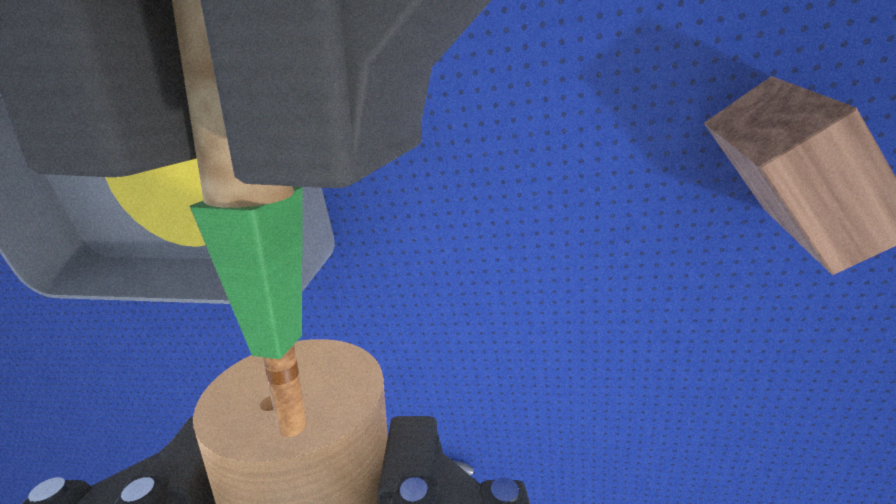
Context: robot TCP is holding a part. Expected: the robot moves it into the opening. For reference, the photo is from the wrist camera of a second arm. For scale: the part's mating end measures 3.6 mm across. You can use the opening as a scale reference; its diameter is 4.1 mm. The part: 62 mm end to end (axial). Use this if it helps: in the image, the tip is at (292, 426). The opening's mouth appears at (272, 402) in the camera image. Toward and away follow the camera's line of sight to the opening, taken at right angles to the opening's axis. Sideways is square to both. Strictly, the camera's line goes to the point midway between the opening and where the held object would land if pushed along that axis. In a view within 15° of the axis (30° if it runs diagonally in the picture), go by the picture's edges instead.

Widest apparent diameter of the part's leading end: 31 px
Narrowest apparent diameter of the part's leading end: 19 px
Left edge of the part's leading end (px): (277, 431)
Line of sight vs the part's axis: 49 degrees
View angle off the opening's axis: 52 degrees
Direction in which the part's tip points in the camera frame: [0.00, 0.93, 0.38]
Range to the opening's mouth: 8.8 cm
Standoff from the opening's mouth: 12.0 mm
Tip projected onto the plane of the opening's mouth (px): (304, 494)
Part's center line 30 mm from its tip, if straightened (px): (250, 198)
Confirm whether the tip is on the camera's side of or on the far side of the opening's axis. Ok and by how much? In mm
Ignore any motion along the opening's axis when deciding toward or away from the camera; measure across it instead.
Camera's side, 21.3 mm
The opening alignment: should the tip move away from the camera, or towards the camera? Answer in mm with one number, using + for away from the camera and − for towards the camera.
21.3
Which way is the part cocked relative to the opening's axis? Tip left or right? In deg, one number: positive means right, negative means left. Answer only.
0
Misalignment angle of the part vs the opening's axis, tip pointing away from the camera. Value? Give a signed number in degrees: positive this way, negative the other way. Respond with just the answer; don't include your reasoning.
0
